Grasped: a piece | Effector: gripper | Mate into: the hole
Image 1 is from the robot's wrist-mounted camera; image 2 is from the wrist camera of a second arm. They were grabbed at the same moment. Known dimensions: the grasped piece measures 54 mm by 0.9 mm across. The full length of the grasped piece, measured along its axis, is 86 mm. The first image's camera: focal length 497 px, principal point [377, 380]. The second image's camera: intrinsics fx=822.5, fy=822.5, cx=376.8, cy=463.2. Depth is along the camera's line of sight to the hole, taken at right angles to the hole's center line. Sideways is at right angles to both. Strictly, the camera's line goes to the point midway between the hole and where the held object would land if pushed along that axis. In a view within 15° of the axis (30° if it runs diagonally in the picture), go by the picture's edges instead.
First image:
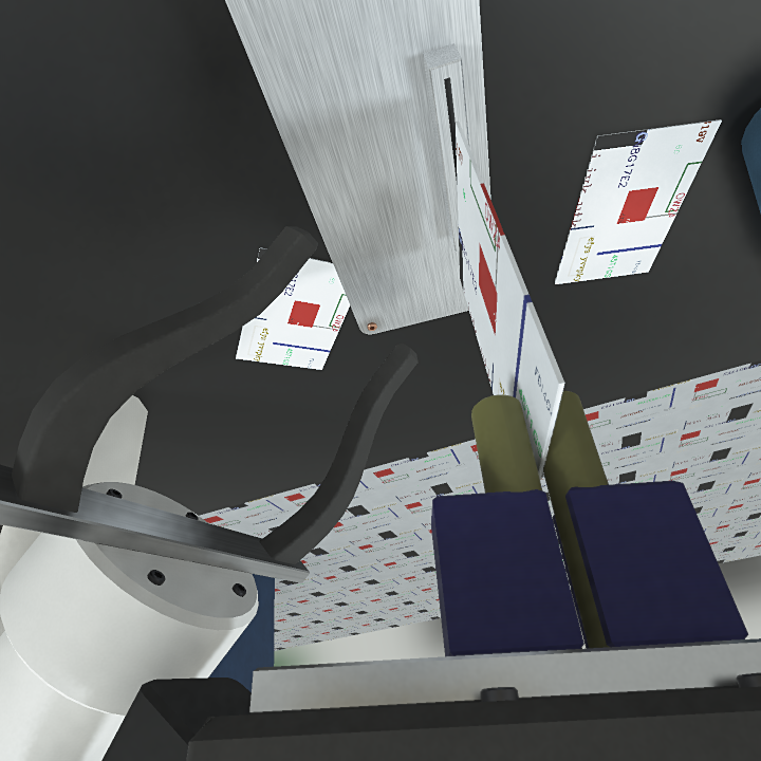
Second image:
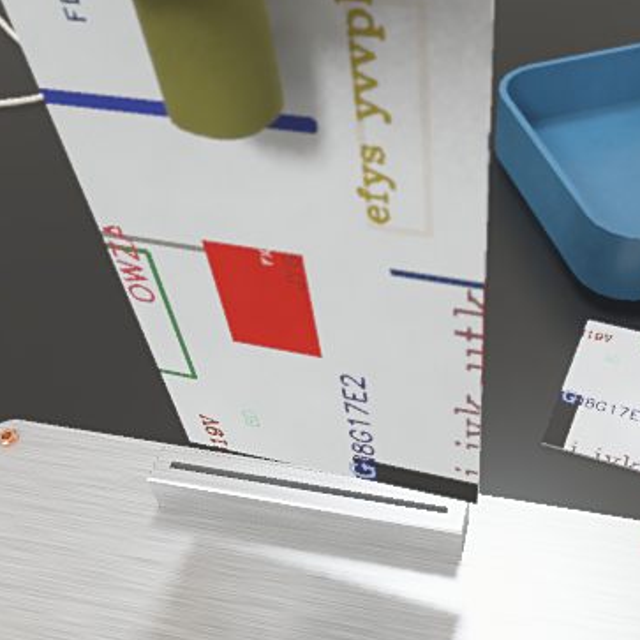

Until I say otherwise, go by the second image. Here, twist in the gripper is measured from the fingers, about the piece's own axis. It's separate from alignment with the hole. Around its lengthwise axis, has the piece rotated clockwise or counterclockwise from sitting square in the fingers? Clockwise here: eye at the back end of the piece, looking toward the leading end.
Counterclockwise
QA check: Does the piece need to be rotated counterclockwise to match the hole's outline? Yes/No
Yes
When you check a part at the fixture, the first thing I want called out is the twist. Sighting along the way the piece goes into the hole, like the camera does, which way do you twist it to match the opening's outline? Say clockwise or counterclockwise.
counterclockwise
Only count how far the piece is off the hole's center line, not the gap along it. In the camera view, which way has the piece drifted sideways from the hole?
To the right
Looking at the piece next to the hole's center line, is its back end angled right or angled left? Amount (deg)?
Left, 2°
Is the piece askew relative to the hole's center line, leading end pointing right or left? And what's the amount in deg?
Right, 2°
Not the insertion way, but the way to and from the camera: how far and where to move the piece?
4.7 mm farther from the camera
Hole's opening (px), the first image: [458, 172]
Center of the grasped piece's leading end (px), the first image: [459, 210]
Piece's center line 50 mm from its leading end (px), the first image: [499, 331]
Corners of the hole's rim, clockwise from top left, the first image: [444, 82], [450, 80], [468, 239], [463, 241]
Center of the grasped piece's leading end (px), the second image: [328, 470]
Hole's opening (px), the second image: [305, 486]
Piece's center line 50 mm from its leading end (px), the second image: [277, 239]
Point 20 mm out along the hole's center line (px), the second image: [290, 418]
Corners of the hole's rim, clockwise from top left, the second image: [175, 461], [445, 506], [443, 513], [172, 468]
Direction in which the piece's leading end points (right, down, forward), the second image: [0.08, 0.59, 0.80]
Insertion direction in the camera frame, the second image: [0.05, 0.60, 0.80]
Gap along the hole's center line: 10.0 mm
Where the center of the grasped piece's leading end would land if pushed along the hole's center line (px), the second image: [333, 502]
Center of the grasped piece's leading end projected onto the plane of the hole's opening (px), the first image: [452, 191]
